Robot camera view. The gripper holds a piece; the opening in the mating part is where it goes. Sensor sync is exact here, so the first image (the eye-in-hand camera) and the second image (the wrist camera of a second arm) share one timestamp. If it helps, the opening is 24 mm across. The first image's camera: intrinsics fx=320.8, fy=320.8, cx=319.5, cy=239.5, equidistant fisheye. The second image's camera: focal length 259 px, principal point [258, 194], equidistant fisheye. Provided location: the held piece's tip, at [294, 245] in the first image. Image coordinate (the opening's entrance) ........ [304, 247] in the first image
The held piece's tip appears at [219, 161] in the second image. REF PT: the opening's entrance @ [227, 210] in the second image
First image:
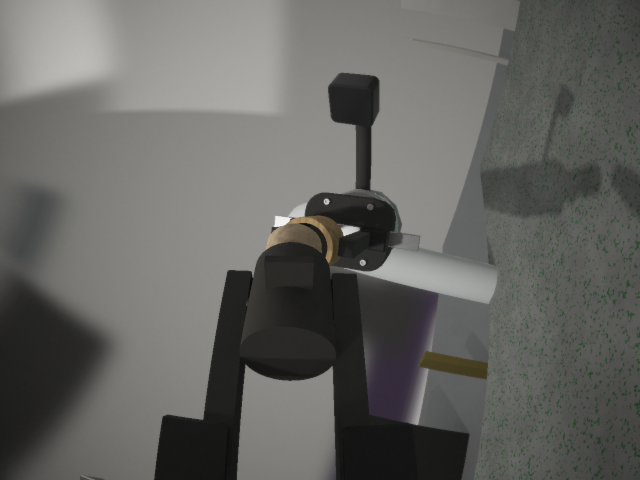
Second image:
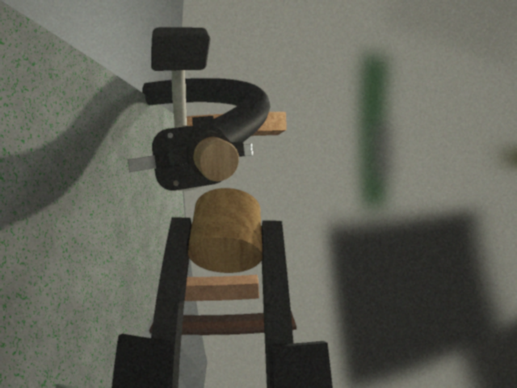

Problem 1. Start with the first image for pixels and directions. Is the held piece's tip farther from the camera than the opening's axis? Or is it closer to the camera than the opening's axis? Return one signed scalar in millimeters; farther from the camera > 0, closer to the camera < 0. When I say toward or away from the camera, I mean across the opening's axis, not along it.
-7.1
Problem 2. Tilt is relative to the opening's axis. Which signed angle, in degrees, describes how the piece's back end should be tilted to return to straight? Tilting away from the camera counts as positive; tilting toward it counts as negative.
+8°
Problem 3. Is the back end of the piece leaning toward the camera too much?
Yes
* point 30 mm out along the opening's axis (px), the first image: [278, 255]
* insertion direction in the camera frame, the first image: [0.30, -0.09, 0.95]
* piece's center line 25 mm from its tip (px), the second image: [209, 153]
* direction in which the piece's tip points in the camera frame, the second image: [0.40, 0.31, -0.86]
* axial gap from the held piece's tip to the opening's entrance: 28.0 mm
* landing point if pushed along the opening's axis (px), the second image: [215, 202]
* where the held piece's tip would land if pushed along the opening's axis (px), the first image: [315, 239]
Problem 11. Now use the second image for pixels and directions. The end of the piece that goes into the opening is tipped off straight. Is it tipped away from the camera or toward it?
toward
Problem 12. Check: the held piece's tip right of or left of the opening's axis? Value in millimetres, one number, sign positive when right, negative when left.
-5.9
